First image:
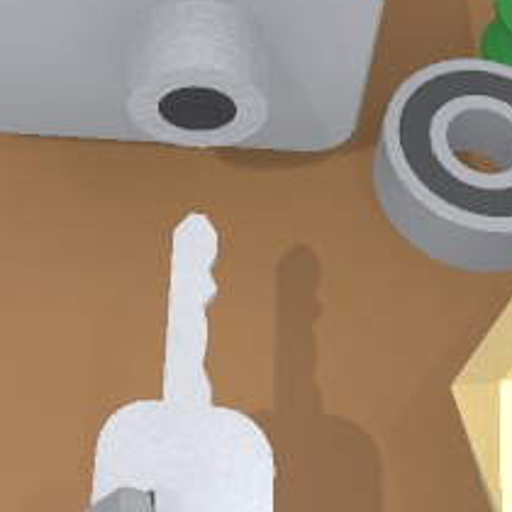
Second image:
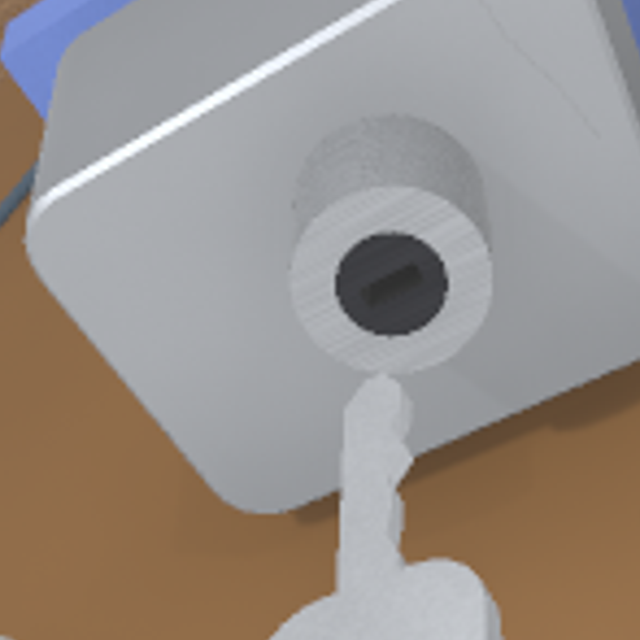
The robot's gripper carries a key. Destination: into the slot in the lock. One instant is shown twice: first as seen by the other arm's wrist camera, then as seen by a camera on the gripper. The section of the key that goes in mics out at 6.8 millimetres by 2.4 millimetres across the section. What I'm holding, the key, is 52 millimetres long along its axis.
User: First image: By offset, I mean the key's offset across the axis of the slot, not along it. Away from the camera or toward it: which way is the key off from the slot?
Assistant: toward

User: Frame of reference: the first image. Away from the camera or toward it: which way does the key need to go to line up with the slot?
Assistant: away

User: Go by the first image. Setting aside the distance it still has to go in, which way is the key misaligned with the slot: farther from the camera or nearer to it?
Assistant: Nearer

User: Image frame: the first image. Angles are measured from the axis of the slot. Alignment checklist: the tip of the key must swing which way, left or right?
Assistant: left
